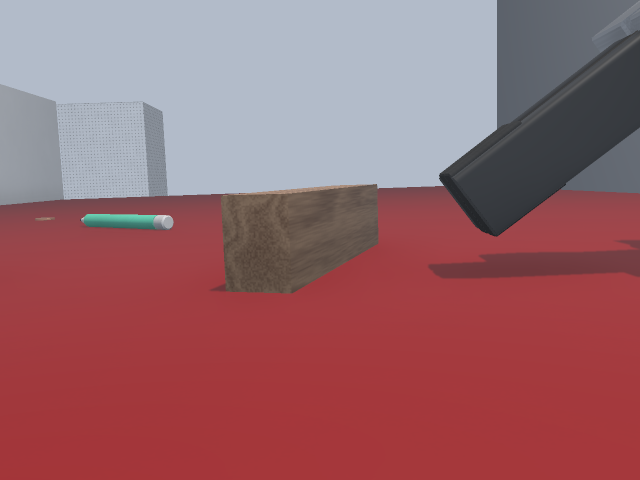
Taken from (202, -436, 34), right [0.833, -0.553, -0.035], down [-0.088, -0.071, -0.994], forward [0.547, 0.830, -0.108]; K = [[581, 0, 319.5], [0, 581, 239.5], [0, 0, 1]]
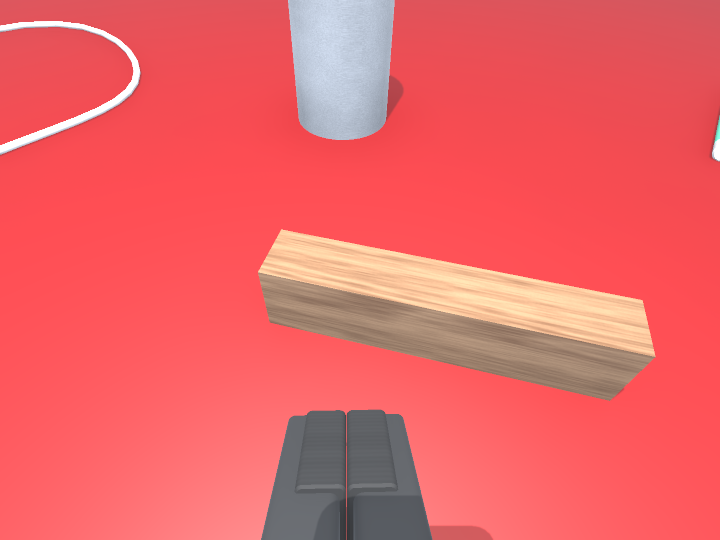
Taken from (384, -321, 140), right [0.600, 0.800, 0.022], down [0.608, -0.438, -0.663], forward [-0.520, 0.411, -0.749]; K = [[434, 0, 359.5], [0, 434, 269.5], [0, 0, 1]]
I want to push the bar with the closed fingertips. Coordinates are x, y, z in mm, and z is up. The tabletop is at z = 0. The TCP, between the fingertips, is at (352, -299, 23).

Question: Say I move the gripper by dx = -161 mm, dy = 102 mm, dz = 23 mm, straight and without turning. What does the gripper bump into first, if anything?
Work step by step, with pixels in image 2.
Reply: Path of the gripper's tip: (346, 454) to (323, 56)
Height above the table: 23 mm to 46 mm
After 46 mm, a finger hits the bar at (383, 298).
Answer: The bar
